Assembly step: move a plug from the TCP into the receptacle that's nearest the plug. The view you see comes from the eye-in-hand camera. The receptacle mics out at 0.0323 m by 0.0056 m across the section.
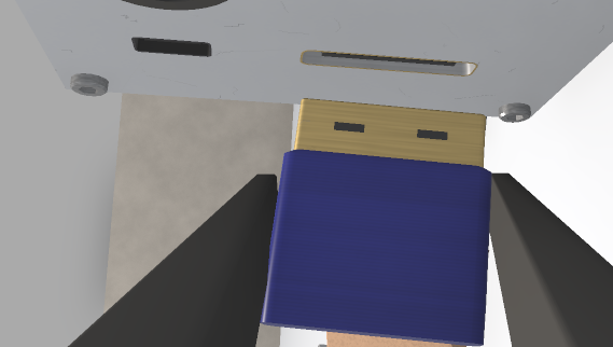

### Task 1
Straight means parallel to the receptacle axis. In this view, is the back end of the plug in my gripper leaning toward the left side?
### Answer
Yes
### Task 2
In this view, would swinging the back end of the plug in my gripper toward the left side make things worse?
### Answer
Yes
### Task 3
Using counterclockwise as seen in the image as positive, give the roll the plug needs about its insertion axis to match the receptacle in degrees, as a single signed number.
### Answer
-11
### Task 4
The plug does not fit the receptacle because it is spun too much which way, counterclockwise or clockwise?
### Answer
counterclockwise
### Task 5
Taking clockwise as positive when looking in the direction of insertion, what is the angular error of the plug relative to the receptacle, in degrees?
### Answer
-11°
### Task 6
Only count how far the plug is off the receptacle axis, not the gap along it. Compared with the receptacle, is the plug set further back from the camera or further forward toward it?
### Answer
Further forward
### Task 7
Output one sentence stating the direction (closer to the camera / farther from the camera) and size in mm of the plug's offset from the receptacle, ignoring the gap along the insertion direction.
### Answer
The plug is 6.3 mm closer to the camera.
